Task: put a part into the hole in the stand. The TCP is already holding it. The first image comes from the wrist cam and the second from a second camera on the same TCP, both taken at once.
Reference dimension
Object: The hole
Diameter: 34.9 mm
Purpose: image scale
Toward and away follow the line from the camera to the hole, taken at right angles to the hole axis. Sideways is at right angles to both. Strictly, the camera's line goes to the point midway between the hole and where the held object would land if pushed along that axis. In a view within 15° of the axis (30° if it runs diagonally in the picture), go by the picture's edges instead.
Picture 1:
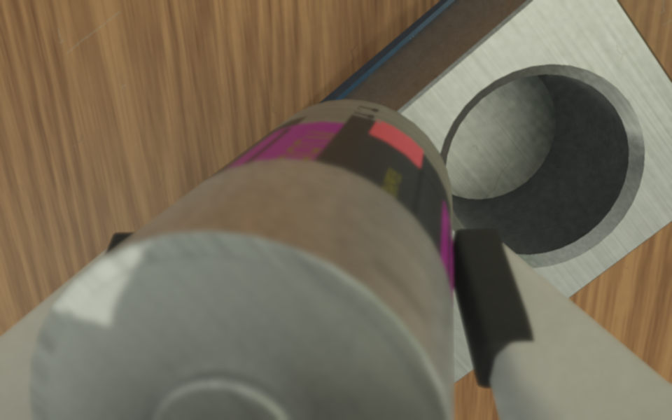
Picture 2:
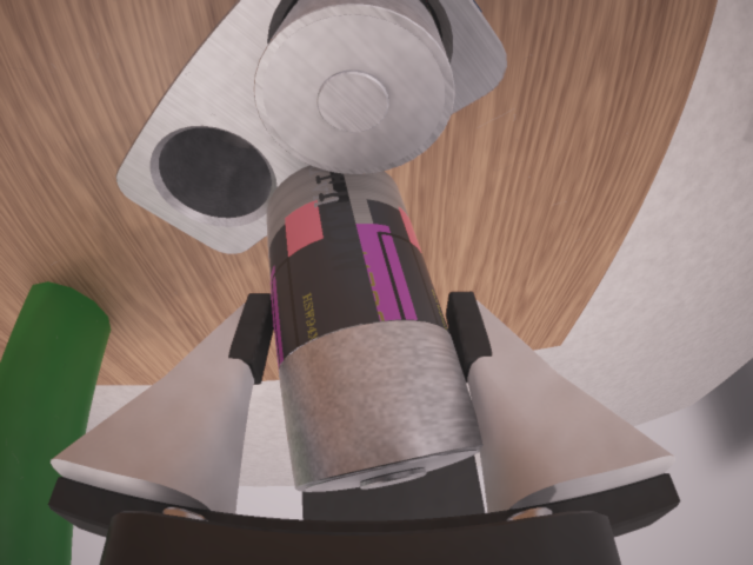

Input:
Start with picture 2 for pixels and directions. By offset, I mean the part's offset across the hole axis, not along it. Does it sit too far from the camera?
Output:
No.
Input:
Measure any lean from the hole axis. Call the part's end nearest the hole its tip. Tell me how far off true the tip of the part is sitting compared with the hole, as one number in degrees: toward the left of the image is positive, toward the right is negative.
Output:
12°
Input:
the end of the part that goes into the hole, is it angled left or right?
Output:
left
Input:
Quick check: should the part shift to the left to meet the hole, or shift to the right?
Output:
It should shift to the left.
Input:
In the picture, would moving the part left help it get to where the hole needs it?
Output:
Yes
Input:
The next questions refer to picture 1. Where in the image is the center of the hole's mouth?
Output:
(541, 171)
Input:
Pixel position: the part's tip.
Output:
(349, 200)
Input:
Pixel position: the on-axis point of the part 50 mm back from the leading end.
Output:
(268, 362)
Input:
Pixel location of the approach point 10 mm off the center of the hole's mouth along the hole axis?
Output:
(562, 186)
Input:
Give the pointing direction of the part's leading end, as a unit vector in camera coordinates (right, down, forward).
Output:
[0.17, -0.31, 0.93]
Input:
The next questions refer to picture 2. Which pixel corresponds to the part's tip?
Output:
(334, 211)
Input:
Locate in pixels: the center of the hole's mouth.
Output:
(211, 181)
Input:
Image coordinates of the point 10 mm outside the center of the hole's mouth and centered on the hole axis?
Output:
(201, 206)
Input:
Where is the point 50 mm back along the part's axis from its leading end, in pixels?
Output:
(378, 415)
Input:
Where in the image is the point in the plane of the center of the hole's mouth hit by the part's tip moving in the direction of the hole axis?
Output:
(338, 176)
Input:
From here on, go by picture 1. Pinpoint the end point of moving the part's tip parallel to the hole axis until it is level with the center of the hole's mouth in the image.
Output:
(343, 178)
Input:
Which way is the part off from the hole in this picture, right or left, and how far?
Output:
Left, 37 mm
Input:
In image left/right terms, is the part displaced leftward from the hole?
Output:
Yes
